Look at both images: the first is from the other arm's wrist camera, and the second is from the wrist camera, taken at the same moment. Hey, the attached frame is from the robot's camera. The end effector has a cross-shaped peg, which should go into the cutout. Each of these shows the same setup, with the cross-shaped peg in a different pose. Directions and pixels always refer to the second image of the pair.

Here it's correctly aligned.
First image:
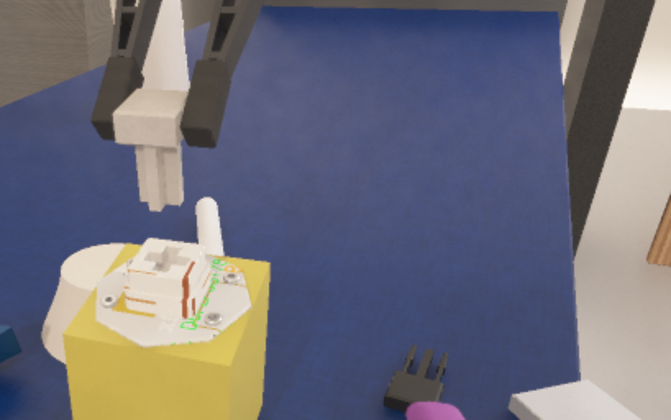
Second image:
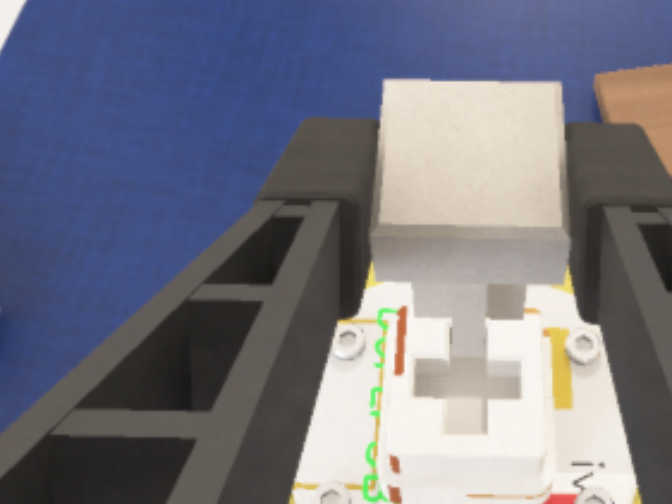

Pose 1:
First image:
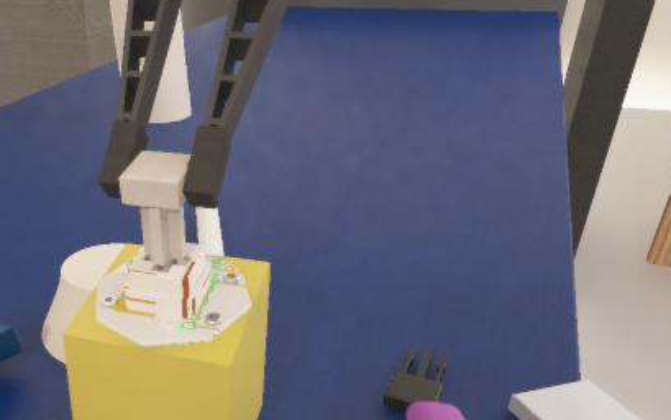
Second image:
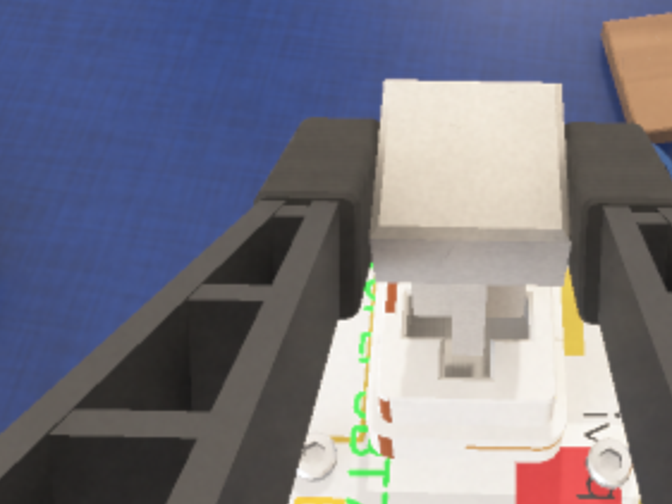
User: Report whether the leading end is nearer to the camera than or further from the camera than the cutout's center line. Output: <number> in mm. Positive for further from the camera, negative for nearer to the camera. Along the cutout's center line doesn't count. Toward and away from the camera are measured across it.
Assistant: 1
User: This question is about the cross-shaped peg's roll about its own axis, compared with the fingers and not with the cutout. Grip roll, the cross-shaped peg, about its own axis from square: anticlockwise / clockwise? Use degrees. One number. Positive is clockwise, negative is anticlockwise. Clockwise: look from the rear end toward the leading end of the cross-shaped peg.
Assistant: 0.0
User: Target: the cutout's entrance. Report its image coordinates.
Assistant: [468, 315]
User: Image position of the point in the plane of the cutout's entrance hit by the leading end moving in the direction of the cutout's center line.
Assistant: [468, 309]

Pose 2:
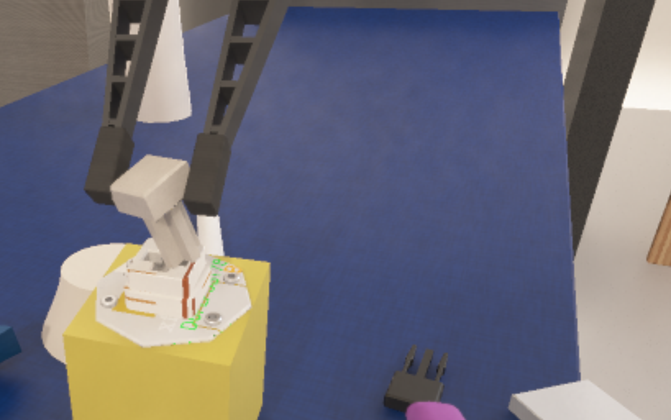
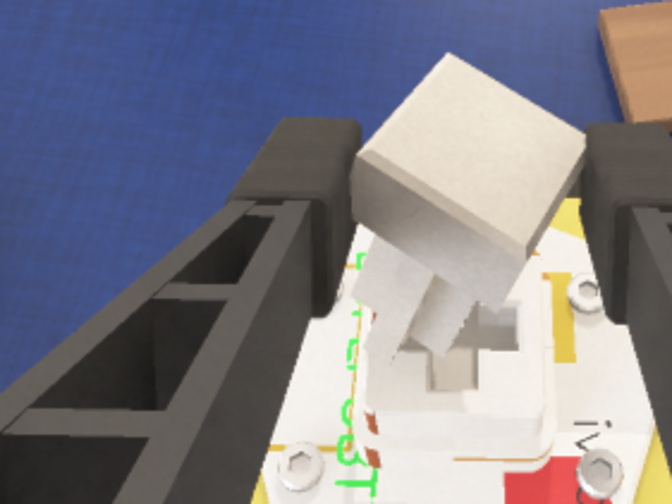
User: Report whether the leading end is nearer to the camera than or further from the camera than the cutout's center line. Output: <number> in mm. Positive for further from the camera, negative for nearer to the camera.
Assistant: 1
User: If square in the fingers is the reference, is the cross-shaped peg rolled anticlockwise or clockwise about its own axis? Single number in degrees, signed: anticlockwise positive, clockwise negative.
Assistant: -26.7
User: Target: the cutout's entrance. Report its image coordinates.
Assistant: [456, 325]
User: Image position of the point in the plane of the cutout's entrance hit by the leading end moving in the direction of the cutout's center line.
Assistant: [404, 322]

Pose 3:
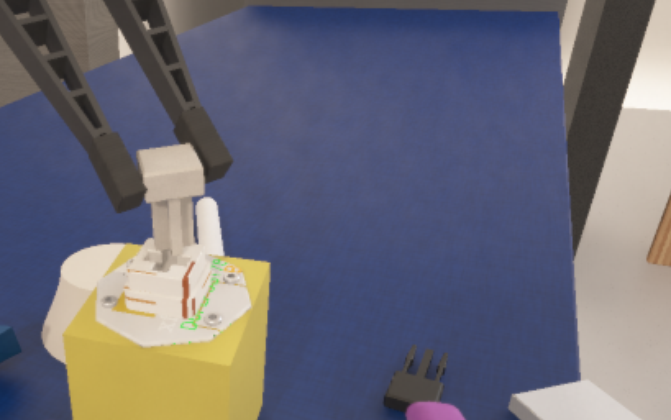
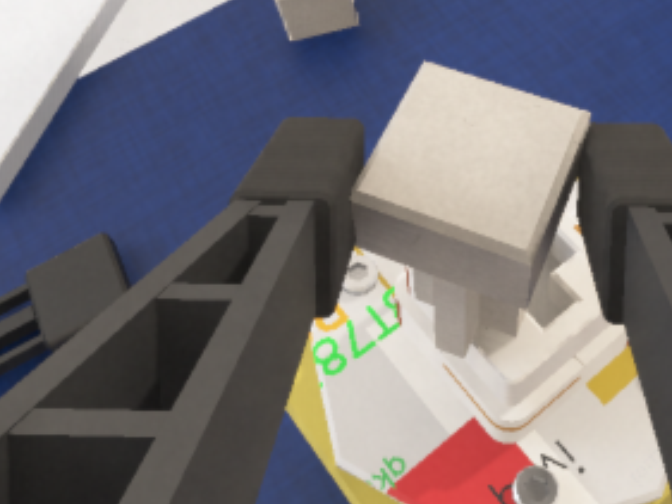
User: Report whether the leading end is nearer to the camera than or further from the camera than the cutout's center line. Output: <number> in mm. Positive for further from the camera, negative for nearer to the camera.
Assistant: -6
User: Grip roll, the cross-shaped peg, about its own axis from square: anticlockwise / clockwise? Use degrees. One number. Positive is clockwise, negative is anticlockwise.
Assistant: 20.8
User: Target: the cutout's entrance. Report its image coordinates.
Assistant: [518, 269]
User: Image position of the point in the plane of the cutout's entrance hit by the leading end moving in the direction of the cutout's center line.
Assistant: [470, 305]

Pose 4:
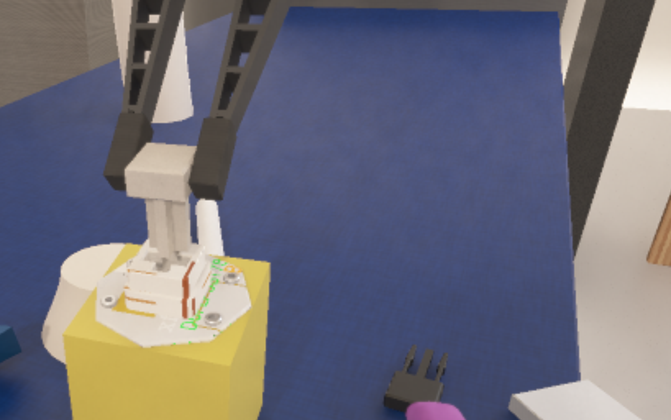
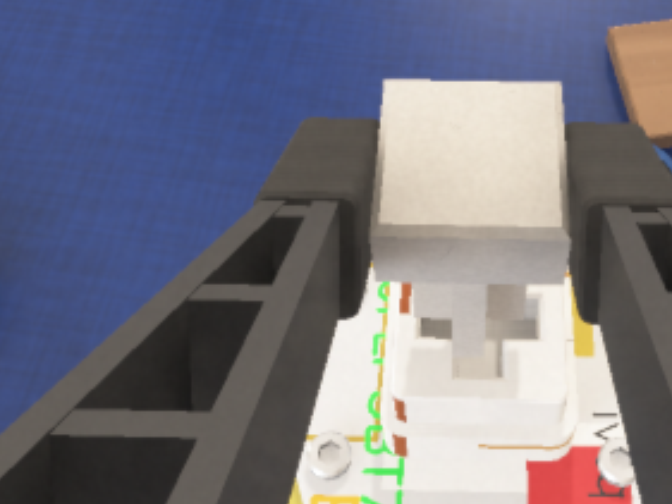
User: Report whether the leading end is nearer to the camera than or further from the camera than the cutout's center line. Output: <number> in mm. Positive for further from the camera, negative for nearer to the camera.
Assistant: -1
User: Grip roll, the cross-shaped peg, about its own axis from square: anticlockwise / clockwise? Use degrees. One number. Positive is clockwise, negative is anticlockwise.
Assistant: 0.0
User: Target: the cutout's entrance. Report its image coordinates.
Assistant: [480, 316]
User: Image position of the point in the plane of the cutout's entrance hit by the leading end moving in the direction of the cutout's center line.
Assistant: [468, 320]
